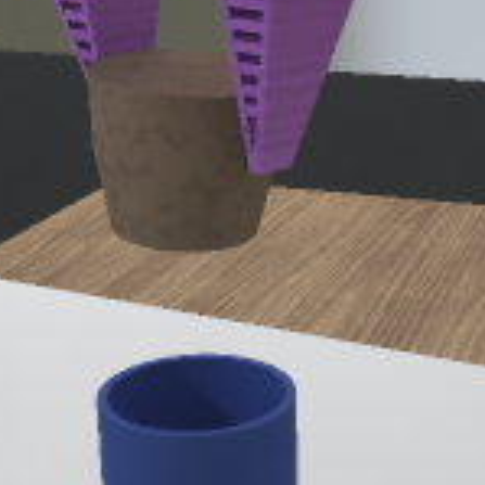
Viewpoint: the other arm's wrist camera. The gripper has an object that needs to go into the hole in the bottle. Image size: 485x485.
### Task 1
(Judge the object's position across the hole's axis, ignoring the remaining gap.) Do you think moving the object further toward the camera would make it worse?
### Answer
No
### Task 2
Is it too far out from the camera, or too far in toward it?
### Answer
Too far out from the camera, 6.1 mm.
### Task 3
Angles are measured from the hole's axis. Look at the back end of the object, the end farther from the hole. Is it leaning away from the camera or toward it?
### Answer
Toward it
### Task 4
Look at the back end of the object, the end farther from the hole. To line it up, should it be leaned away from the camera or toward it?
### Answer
Away
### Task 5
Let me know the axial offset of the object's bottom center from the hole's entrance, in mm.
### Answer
31.9 mm
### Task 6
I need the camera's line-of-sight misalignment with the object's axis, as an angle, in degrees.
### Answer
69.8 degrees
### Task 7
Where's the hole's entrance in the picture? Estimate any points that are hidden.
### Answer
(197, 392)
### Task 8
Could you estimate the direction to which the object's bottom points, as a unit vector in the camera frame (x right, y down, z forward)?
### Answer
[-0.08, 0.92, 0.39]
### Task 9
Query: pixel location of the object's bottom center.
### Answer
(185, 225)
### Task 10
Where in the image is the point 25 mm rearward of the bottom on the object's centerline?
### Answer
(188, 97)
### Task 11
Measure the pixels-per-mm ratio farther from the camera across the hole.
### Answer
2.1
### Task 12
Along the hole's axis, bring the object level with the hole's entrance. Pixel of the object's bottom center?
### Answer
(191, 379)
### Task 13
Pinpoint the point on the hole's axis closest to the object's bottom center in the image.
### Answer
(191, 235)
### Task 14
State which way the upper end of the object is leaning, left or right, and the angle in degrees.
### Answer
Right, 3.3 degrees
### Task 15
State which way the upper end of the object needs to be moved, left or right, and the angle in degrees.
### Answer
Left, 3.3 degrees
